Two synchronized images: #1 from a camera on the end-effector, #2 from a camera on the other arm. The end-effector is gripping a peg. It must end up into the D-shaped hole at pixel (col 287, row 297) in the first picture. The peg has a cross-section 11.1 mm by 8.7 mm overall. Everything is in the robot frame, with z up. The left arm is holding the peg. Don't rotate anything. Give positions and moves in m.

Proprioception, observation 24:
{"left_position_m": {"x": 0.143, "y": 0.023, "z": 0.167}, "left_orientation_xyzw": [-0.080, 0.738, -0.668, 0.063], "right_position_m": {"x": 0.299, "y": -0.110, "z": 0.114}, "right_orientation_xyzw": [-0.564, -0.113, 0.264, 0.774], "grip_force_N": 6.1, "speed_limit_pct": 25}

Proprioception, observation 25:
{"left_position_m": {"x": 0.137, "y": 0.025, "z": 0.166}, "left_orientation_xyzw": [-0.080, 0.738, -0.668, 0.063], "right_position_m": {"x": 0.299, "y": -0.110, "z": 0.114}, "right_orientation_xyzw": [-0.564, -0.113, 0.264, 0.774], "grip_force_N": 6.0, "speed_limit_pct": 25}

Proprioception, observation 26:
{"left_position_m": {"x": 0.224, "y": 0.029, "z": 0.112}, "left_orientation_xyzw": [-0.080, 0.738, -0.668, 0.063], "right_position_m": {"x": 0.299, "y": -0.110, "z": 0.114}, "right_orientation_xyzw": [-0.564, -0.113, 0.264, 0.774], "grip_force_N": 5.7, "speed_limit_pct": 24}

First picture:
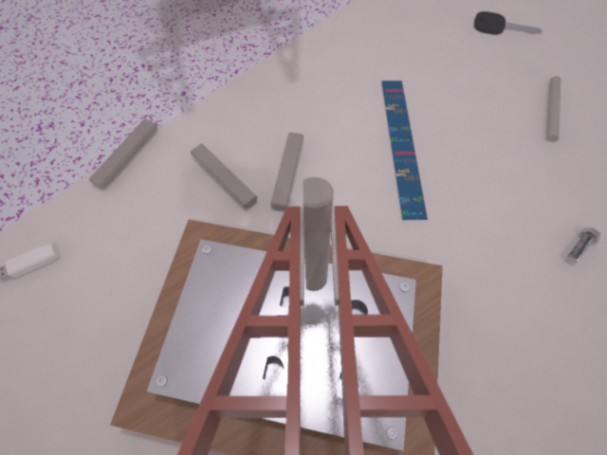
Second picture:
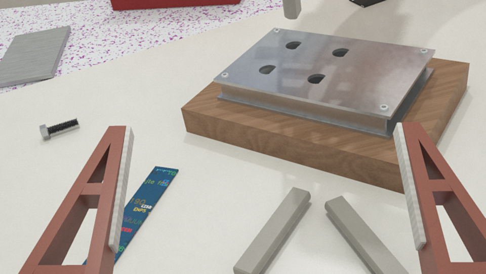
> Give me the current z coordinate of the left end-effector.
0.112
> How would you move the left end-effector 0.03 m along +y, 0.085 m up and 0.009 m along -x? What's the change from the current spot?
{"x": -0.009, "y": 0.030, "z": 0.085}
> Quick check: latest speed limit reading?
24%
